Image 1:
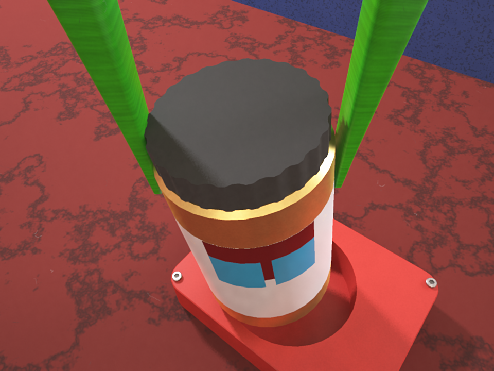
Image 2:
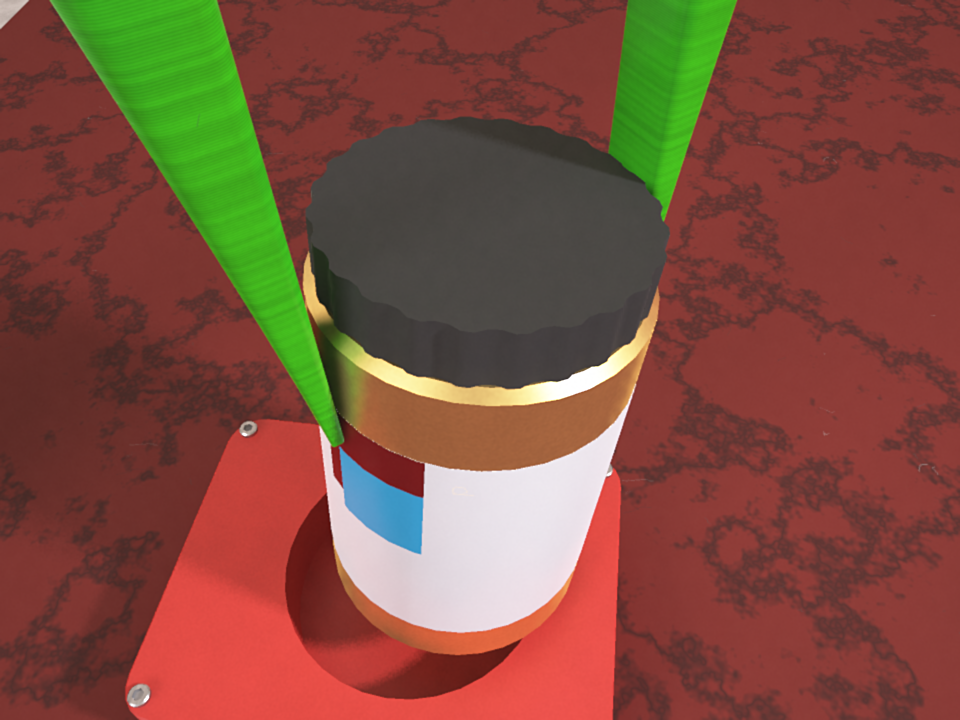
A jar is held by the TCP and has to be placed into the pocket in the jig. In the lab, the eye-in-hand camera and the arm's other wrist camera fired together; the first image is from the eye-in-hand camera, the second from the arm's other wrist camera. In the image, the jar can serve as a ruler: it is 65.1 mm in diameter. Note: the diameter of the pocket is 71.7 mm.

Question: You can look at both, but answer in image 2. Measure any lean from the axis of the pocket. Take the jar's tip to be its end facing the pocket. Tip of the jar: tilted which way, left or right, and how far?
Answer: 6° to the left

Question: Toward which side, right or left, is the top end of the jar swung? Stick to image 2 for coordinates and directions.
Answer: right

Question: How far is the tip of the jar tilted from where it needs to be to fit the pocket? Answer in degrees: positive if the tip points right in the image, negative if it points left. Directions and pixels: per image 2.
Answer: -6°

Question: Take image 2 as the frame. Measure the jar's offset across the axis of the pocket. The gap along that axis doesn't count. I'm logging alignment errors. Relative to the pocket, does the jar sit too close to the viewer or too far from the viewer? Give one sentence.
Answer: It sits too far from the viewer.

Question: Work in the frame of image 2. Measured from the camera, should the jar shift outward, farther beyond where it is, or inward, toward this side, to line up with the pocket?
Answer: Inward

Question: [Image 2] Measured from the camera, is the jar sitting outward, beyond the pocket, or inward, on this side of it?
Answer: Outward

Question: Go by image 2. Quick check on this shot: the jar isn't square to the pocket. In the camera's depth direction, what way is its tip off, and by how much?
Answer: Toward the camera, 3°

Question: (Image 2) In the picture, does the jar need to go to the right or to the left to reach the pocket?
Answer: It needs to go to the left.

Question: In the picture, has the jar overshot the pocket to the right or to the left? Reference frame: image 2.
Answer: It has overshot to the right.

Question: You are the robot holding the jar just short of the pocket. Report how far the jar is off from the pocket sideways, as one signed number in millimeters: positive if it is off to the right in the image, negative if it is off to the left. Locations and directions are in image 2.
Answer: +12.1 mm
